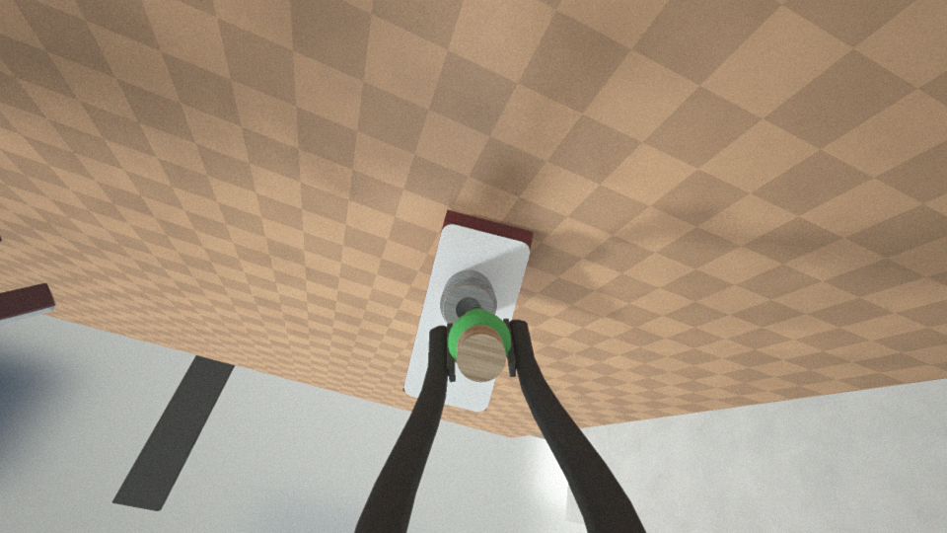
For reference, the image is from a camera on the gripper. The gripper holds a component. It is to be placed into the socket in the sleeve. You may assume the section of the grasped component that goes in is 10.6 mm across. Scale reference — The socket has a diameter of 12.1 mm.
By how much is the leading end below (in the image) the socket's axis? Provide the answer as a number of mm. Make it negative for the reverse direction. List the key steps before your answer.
Leading end at (477, 318), socket at (468, 309)
Gap along the axis ≈ 11.9 mm
Pushed straight in, it lands at (476, 312)
Its miss has a component of 2.2 px toward the bottom of the picture
Scale that way ≈ 2.09 px/mm
Offset = 2.2 / 2.09 = 1.1 mm
Final answer: +1.1
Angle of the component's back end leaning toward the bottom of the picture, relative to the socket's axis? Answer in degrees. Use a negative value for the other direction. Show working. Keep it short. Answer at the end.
Leading end at (477, 318)
30 mm back along its center line: (479, 340)
If it were straight, that would be at (478, 340)
The difference has a component of 0.1 px toward the top of the picture
At about 2.68 px/mm, that's 0.1 / 2.68 = 0.0 mm
Its back end leans asin(0.0 / 30) = 0° that way
Final answer: 0
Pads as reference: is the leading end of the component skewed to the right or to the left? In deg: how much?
0 degrees
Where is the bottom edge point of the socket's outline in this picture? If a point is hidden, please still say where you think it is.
(468, 322)
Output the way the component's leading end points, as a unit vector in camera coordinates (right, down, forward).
[-0.02, -0.13, 0.99]
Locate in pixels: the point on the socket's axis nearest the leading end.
(468, 316)
